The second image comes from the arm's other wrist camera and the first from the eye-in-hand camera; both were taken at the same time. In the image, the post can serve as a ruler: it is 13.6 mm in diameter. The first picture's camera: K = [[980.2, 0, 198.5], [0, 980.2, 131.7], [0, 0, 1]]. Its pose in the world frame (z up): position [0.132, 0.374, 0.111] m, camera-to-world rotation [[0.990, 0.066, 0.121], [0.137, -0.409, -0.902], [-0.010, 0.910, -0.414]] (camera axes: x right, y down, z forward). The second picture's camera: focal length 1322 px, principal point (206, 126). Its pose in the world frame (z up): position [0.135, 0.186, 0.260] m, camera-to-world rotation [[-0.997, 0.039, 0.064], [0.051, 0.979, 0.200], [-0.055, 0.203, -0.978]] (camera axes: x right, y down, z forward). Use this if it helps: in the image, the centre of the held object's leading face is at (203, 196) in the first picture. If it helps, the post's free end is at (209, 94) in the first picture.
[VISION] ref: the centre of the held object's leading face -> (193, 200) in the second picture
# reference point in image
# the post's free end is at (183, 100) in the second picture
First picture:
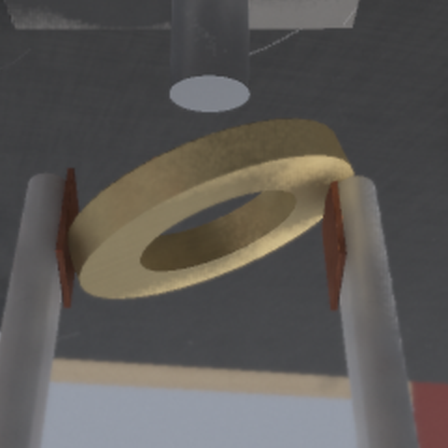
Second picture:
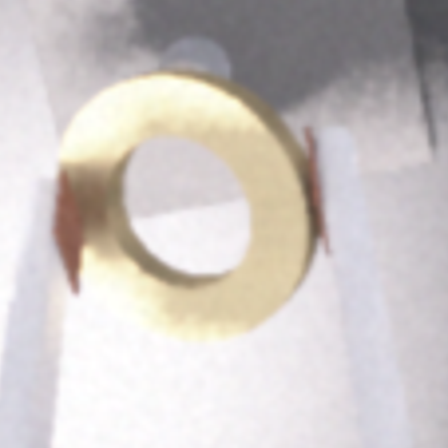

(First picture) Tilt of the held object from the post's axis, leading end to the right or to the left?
Left
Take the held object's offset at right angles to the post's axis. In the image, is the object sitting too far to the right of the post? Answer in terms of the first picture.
No
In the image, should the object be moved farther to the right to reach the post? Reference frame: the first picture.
Yes
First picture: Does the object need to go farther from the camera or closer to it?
Farther from the camera, by 12 mm.
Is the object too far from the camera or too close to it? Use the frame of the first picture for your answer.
Too close to the camera, by 12 mm.
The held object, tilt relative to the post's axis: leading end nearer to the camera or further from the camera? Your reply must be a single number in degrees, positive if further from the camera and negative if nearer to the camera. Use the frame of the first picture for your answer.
1
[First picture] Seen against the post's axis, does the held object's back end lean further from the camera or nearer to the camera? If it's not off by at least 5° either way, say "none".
none
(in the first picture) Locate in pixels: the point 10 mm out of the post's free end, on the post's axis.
(209, 148)
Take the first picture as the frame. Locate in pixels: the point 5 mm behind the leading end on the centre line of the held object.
(216, 225)
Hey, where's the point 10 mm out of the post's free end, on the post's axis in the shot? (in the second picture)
(179, 112)
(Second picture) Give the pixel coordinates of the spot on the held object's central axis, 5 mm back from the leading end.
(179, 211)
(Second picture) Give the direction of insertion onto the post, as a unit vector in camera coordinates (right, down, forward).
[0.05, -0.20, 0.98]
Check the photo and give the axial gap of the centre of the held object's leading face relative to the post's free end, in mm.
23
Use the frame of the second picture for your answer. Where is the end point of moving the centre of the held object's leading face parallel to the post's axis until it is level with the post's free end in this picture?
(201, 167)
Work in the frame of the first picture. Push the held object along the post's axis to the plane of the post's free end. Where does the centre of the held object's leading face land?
(205, 60)
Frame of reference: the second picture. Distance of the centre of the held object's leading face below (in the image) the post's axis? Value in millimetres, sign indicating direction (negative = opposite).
12
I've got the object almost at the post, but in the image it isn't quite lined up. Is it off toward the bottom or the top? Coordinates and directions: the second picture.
bottom
